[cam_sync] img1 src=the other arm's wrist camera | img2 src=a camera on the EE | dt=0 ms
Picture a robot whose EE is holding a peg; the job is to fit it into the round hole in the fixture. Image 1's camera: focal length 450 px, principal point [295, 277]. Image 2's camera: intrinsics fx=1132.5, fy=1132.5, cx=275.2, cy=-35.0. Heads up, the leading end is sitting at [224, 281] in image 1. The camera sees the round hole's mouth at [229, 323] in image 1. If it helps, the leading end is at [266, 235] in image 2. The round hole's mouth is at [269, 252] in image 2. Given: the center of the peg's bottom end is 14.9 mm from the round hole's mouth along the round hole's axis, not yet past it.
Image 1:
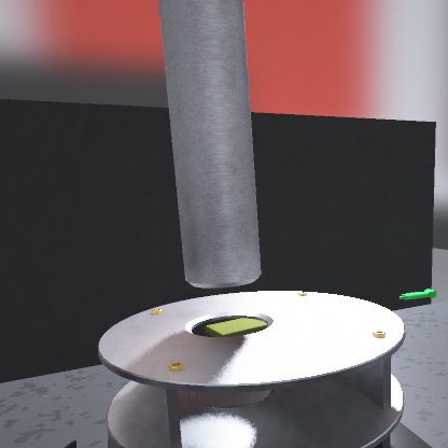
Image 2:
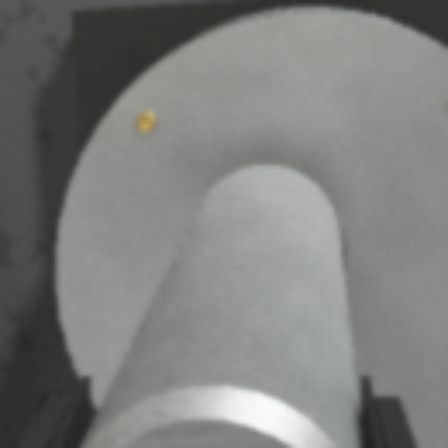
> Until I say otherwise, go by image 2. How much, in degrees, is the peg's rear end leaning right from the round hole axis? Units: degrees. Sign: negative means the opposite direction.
-1
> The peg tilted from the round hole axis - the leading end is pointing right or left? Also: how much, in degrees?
right, 1°
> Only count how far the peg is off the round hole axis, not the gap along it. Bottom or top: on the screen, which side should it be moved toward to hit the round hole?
bottom
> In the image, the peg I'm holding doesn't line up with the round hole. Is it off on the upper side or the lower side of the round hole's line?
upper
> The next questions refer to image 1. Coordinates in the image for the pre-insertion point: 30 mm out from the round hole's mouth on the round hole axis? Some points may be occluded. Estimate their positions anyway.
[225, 244]
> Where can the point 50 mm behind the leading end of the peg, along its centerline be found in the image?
[213, 147]
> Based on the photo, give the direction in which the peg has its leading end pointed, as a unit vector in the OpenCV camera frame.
[0.05, 0.98, 0.19]
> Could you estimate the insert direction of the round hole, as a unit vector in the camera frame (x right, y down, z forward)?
[0.03, 0.98, 0.19]
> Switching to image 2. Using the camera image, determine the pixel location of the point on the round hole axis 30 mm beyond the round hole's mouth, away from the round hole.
[266, 292]
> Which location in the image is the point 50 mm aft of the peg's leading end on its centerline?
[253, 307]
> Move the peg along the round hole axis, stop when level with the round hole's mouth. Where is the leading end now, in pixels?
[268, 219]
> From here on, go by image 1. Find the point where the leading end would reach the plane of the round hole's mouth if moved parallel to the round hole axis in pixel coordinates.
[226, 318]
